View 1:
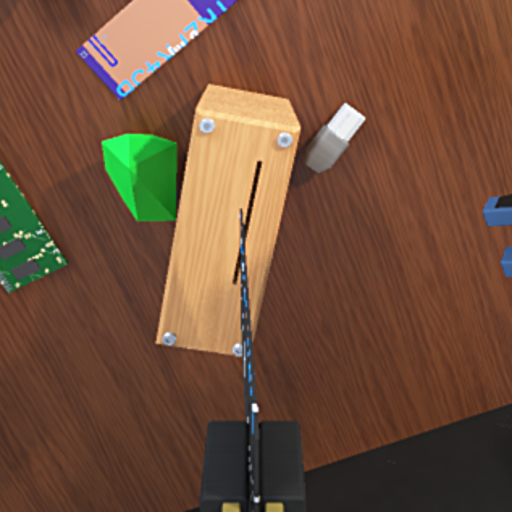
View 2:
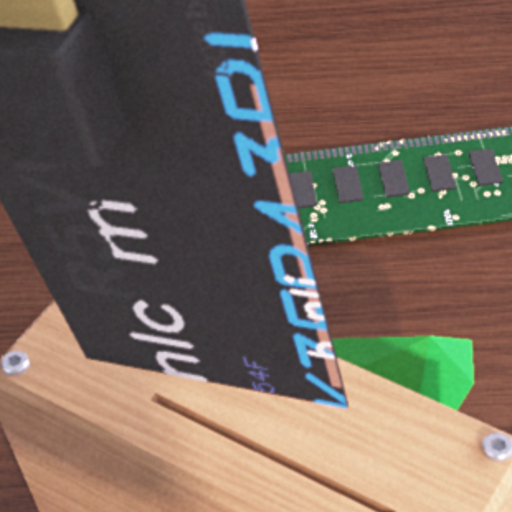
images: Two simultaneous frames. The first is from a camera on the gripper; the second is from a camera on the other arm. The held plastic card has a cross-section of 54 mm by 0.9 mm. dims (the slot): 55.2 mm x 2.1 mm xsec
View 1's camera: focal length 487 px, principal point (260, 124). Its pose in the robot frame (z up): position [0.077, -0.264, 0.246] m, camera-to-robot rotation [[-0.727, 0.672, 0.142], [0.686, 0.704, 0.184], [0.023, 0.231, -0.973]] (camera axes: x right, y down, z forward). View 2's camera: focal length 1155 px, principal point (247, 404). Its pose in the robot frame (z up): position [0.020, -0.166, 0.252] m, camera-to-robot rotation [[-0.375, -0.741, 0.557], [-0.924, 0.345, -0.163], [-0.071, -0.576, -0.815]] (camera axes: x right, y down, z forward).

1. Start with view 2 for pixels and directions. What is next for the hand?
Tilt the held plastic card's tail end 8.2° right, pivoting on its tip. Twist it 11.1° clockwise, as seen from its tail end. Shift the held plastic card 8.8 mm right and 6.9 mm towards the camera. Then guide it straight in.
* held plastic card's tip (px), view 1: (241, 270)
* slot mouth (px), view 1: (246, 224)
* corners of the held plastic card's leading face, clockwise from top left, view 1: (239, 211), (242, 211), (243, 323), (240, 323)
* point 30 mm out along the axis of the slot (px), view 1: (246, 262)
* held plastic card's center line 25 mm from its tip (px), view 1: (244, 318)
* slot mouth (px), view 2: (268, 453)
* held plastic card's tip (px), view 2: (211, 381)
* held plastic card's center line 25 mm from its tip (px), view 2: (176, 295)
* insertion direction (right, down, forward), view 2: [0.07, 0.58, 0.81]
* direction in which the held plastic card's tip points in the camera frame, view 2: [0.22, 0.57, 0.80]
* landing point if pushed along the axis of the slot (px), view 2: (219, 430)
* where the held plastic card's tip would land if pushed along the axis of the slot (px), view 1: (242, 249)
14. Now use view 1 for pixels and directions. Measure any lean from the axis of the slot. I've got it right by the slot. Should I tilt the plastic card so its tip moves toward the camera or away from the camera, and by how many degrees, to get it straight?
Tip away from the camera, 7.8°
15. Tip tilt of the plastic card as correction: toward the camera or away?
As correction, the tip should be tilted 7.8° away from the camera.
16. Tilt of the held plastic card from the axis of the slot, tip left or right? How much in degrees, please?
3.0° left
